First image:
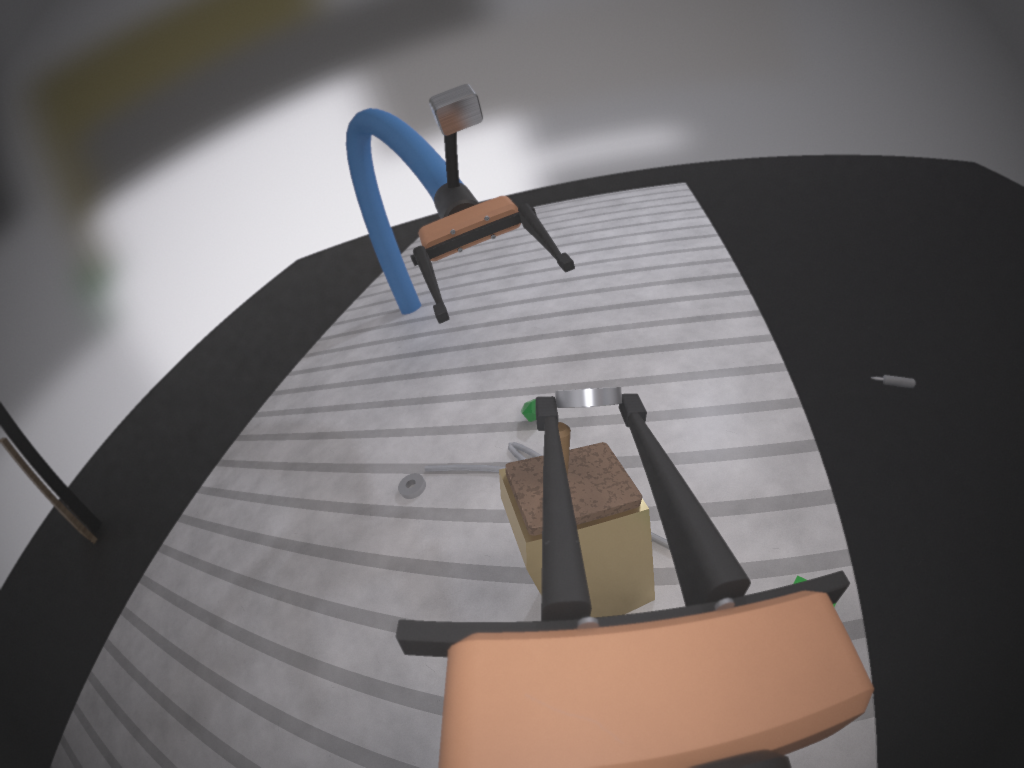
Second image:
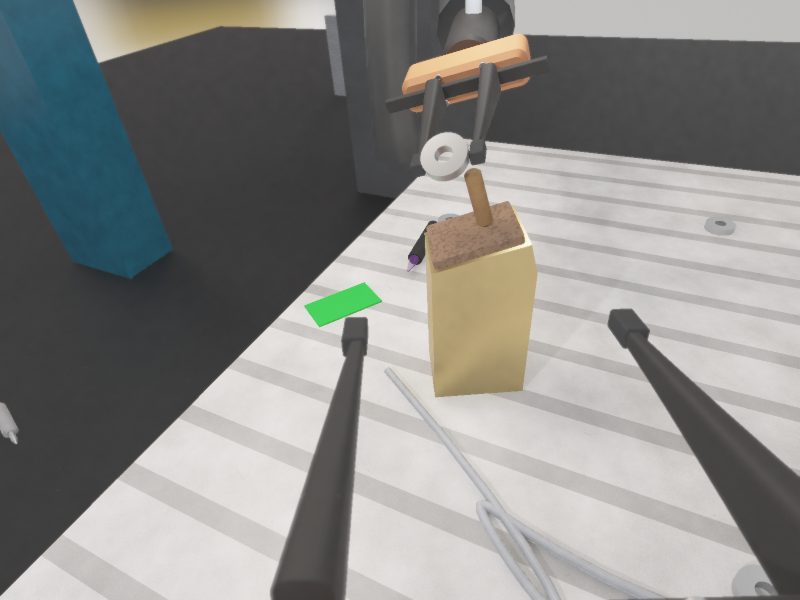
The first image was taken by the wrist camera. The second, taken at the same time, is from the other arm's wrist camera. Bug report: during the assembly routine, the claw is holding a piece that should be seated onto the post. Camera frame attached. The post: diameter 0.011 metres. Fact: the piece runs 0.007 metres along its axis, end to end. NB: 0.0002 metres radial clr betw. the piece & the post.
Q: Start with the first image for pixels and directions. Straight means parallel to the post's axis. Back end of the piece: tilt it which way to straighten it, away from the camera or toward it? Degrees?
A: Toward the camera, 33°
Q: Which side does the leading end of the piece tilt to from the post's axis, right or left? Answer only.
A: Right
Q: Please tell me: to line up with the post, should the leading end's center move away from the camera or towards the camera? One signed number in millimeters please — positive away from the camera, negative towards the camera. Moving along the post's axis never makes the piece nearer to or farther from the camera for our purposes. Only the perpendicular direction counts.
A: -2.8
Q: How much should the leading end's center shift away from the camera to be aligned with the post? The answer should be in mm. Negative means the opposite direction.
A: -2.8
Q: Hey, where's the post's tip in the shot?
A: (558,426)
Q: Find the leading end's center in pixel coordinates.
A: (589,405)
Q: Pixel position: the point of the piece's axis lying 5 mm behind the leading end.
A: (588,393)
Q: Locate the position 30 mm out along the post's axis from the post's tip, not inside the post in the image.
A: (560,368)
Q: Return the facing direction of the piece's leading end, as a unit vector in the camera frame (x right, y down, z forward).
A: [0.06, 1.00, -0.01]
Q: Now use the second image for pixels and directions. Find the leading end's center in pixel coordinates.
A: (446,160)
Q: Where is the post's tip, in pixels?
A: (471,170)
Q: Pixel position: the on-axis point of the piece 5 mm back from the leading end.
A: (444,156)
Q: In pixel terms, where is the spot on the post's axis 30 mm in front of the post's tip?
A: (459,124)
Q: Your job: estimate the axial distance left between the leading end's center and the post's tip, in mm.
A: 10.6
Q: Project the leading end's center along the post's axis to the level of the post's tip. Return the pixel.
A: (451,175)
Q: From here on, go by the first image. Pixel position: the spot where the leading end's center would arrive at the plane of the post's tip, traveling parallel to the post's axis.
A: (587,424)
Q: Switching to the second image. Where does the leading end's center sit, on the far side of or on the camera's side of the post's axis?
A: Far side
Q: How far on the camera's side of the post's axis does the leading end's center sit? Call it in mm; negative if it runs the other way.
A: -2.4
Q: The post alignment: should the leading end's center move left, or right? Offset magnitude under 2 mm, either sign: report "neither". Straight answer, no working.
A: Right
